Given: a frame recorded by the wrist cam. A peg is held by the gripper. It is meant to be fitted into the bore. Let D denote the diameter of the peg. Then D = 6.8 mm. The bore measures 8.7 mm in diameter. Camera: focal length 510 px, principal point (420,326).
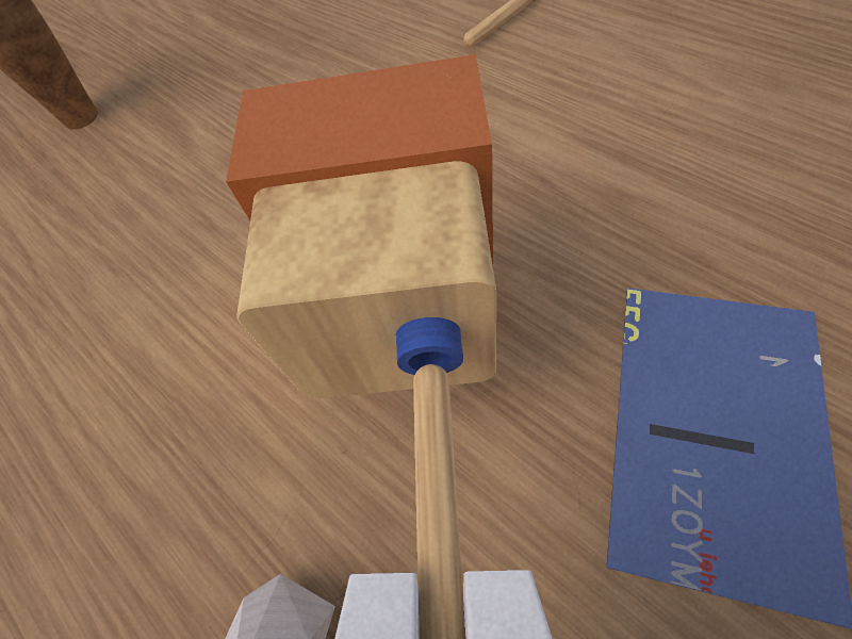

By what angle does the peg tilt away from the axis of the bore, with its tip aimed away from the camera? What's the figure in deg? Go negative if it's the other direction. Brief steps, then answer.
If it were straight, the peg would be seen about 64° from end-on
It's seen about 62° from end-on
Its tail end leans 64 - 62 = 2° towards the camera, so its tip points away from the camera
Final answer: +2

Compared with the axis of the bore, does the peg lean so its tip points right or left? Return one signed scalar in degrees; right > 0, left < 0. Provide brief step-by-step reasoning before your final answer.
Tip at (430,366)
30 mm back along its center line: (437,529)
If it were straight, that would be at (442,530)
The difference has a component of 4.8 px left
At about 6.11 px/mm, that's 4.8 / 6.11 = 0.8 mm
Its tail end leans asin(0.8 / 30) = 2° that way, so its tip points right
Final answer: +2
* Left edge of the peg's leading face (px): (422,367)
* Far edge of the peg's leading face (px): (430,370)
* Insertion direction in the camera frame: [-0.06, -0.86, 0.50]
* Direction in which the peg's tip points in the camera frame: [-0.03, -0.84, 0.54]
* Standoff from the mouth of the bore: 1.0 mm
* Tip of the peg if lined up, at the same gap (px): (430,366)
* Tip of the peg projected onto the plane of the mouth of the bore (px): (430,361)
